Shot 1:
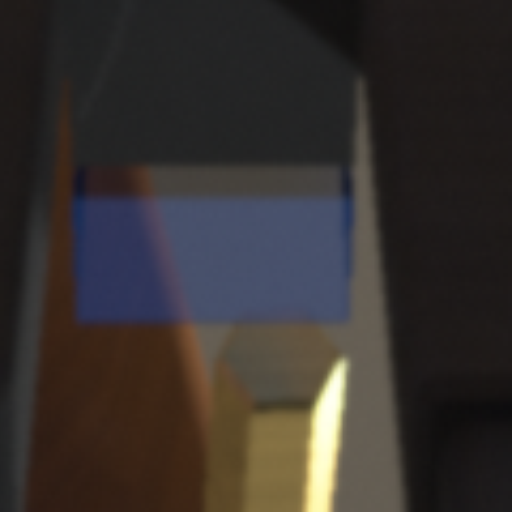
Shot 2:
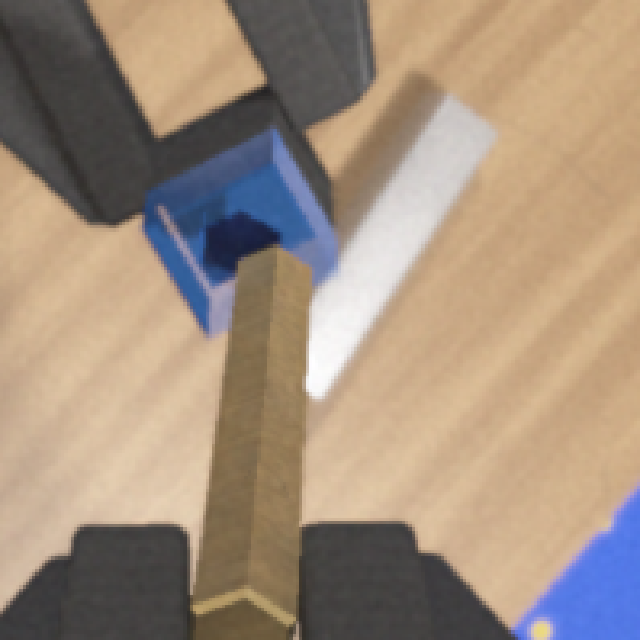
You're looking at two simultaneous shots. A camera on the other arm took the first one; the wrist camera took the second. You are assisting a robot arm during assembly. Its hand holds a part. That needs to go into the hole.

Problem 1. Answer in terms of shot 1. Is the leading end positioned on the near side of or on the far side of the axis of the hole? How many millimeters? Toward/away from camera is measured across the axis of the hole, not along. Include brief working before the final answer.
Shot 1: leading end at (279, 355), hole at (213, 222)
Shot 2: leading end at (273, 282), hole at (239, 253)
Let g be the gap along the axis, d the offset away from shot 1's camera, and s the offset to the right in shot 1
s ≈ 3.1 mm
In shot 1 it looks 5.8 mm out along the axis: 0.62 g - 0.79 d + 0.02 s = 5.8
In shot 2 it looks 1.9 mm out along the axis: 0.38 g + 0.78 d - 0.5 s = 1.9
Solving: g = 9.2 mm, d = -0.1 mm
=> near side, 0.1 mm

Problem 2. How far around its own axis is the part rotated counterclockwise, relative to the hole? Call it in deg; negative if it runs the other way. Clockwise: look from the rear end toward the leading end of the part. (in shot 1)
-4
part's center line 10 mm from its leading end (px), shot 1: (268, 485)
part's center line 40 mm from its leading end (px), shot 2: (243, 606)
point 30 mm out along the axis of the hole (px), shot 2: (229, 441)
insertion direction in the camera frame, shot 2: [0.04, -0.29, 0.96]
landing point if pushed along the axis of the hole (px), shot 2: (274, 234)
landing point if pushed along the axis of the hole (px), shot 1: (281, 225)
